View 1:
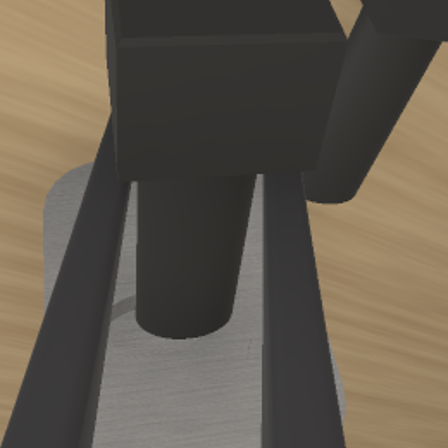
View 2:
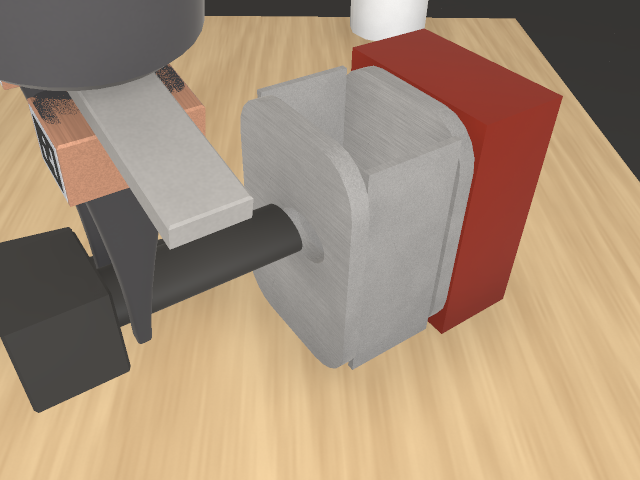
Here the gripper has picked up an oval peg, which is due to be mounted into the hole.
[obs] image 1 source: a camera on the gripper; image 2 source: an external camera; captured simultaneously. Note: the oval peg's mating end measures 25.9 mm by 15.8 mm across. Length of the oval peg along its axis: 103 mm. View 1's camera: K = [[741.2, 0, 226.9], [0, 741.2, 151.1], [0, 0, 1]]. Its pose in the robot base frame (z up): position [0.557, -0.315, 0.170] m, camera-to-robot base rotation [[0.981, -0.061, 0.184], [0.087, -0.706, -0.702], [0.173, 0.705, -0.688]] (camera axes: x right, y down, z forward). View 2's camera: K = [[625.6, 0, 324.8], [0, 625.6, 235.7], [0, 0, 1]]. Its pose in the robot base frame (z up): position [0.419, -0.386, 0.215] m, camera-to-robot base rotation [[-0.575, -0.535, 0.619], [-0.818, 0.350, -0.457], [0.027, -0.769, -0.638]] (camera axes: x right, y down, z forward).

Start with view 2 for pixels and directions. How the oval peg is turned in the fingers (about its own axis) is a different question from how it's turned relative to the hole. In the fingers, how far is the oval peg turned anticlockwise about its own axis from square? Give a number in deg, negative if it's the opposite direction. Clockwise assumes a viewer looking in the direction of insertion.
11

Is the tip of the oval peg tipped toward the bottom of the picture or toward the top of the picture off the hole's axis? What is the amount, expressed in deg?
0°

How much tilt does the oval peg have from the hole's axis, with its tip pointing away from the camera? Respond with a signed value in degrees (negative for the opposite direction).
0

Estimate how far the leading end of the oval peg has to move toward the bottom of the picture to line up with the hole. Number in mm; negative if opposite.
5

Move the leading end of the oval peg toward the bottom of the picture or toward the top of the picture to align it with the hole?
Down

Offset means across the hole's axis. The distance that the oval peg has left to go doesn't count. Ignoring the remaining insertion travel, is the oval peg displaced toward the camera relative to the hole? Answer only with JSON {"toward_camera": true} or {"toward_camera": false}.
{"toward_camera": false}

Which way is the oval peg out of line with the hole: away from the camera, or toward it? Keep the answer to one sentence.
It is out of line away from the camera.
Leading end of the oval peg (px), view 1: (184, 312)
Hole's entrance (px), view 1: (156, 321)
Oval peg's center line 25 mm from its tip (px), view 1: (190, 255)
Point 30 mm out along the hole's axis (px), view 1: (158, 252)
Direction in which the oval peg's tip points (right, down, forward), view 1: [-0.09, 0.71, 0.70]
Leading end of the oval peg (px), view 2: (284, 227)
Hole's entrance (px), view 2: (302, 235)
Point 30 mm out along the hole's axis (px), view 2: (232, 264)
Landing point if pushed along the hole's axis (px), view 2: (291, 224)
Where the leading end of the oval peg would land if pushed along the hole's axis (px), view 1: (183, 319)
